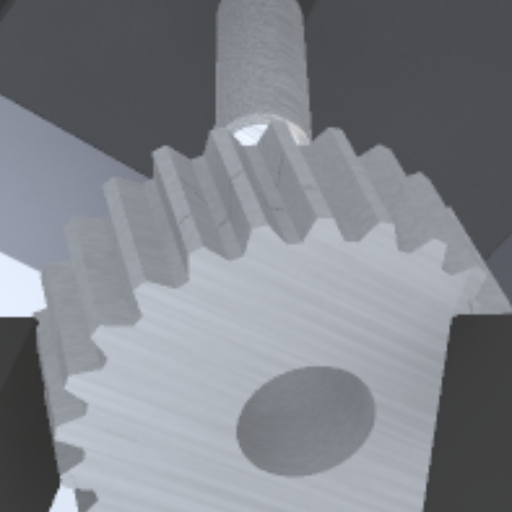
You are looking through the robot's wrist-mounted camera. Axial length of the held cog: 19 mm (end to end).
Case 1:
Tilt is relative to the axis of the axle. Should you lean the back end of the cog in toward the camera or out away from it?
away
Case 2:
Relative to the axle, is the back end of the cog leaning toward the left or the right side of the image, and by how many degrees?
Toward the right side, 12 degrees
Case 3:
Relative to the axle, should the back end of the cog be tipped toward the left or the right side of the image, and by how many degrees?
Toward the left side, 12 degrees
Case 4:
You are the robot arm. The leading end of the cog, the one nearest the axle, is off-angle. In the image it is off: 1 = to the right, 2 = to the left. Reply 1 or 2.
2
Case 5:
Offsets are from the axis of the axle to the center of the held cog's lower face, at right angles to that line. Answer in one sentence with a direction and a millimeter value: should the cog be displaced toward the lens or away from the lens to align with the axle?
It should be displaced 3.2 mm away from the lens.
